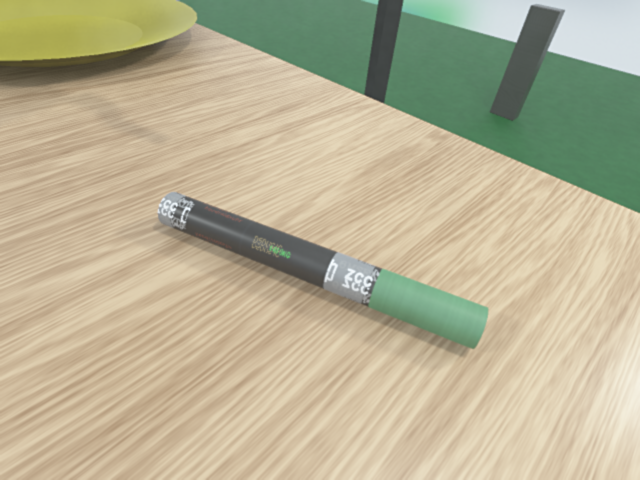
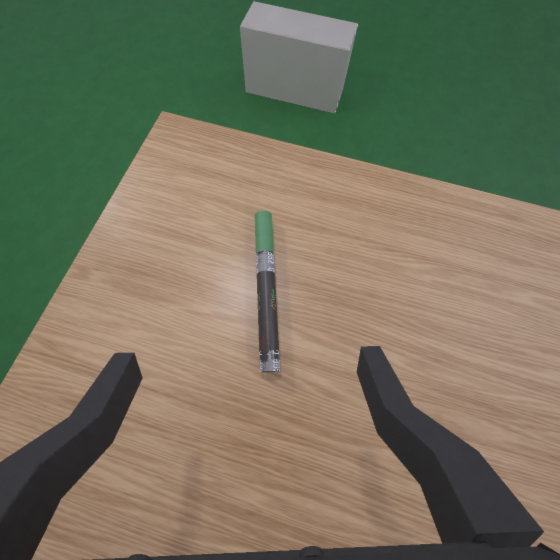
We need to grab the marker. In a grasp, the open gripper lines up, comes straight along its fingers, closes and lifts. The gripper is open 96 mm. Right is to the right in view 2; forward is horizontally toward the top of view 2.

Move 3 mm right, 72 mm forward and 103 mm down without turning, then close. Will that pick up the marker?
Yes.
